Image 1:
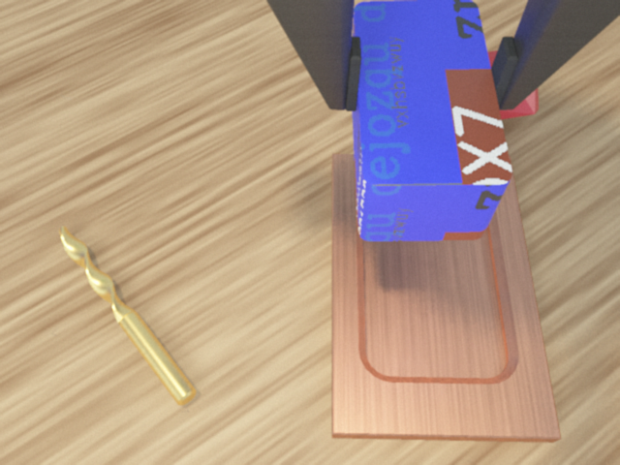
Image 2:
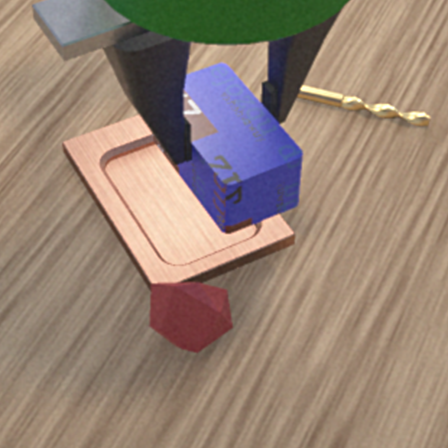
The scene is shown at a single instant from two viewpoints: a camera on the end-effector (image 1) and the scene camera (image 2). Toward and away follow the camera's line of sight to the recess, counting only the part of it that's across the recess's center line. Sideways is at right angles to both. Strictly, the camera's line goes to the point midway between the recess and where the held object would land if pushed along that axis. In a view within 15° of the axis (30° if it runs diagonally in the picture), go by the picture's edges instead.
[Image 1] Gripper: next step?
Shift the held block 13.6 mm right and 16.5 mm toward the camera. Then push it straight in.
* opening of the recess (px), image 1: (430, 265)
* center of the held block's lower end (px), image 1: (412, 147)
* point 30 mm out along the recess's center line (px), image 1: (454, 207)
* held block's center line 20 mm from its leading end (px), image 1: (424, 91)
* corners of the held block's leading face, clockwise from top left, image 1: (350, 70), (457, 68), (486, 239), (357, 241)
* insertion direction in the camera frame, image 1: [0.00, 0.48, 0.88]
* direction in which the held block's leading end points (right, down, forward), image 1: [0.02, 0.49, 0.87]
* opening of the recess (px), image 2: (178, 191)
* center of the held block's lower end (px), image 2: (223, 169)
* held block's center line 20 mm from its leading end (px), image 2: (225, 125)
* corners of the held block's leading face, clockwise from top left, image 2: (149, 136), (222, 109), (302, 204), (224, 236)
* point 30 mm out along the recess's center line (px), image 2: (176, 130)
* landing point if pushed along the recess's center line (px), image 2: (223, 221)
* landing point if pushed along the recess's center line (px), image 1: (398, 201)
